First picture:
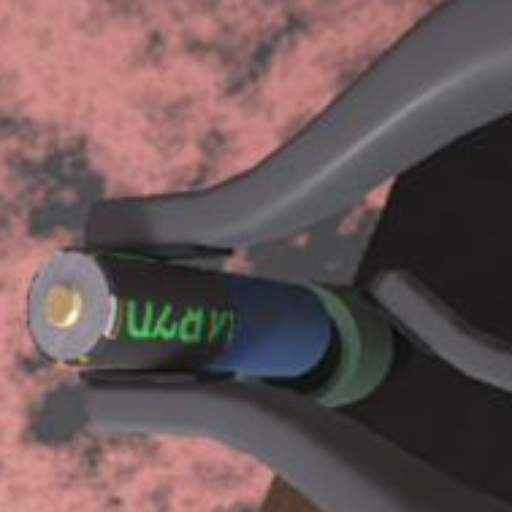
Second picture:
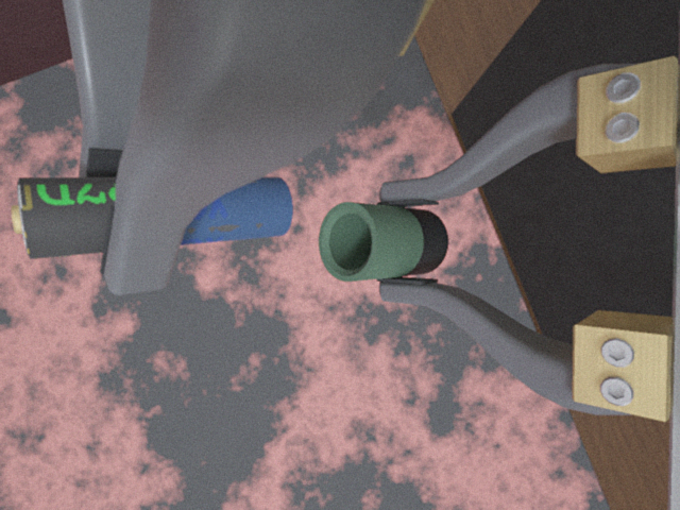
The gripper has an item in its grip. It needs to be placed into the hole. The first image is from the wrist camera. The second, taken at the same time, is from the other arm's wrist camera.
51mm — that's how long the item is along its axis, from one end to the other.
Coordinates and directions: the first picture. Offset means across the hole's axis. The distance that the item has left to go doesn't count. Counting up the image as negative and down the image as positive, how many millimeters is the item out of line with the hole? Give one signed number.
-3.0 mm

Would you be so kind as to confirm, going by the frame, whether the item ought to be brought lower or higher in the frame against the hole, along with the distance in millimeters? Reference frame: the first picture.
Lower, 3.0 mm

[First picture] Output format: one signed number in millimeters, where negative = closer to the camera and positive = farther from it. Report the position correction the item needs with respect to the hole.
9.0

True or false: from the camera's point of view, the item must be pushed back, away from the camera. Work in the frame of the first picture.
True

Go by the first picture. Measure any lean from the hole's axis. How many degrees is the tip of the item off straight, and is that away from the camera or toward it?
12°, toward the camera

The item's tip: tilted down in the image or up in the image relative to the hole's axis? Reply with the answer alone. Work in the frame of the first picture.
down

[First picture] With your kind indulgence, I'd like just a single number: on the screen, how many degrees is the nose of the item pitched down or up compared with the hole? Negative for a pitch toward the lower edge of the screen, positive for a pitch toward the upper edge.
-5°
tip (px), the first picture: (288, 329)
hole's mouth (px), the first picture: (291, 347)
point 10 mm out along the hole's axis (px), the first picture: (272, 349)
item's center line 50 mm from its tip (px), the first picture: (67, 305)
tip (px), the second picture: (279, 206)
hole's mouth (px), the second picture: (345, 242)
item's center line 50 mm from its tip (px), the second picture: (22, 219)
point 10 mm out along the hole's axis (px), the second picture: (321, 242)
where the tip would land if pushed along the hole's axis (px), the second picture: (355, 212)
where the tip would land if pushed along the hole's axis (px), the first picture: (341, 327)

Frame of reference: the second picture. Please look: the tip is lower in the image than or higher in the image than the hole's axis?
higher
